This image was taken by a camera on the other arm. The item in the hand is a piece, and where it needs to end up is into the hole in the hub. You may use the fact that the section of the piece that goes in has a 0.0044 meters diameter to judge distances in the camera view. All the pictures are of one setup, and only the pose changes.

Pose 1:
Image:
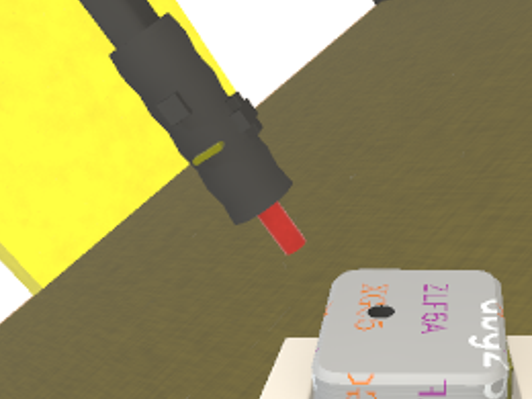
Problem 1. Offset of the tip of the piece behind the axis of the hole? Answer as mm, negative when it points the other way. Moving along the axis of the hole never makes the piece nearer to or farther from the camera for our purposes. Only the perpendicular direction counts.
10.6
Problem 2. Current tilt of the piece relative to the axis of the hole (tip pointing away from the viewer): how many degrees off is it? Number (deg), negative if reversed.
-5

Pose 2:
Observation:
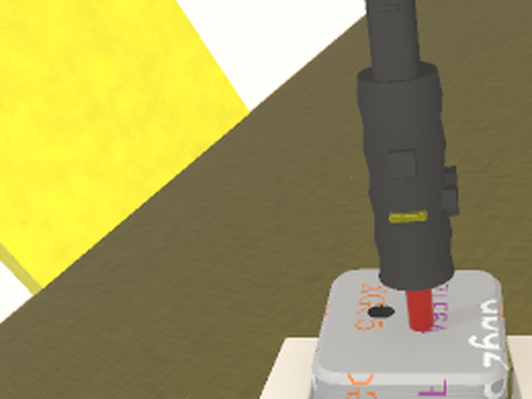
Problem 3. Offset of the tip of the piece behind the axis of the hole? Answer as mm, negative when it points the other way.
-5.6
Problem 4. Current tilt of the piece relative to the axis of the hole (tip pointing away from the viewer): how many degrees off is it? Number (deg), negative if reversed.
0

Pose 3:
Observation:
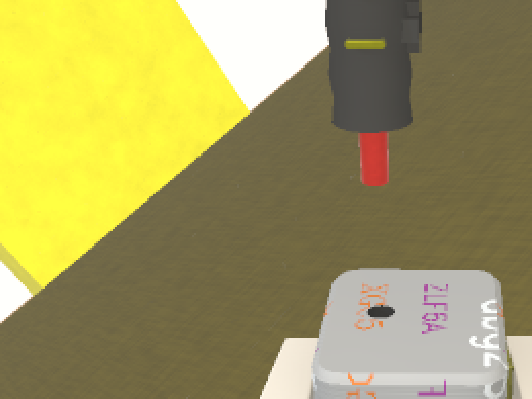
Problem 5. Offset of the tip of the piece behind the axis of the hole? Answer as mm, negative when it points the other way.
0.0
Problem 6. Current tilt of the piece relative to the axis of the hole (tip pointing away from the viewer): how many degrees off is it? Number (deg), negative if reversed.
0
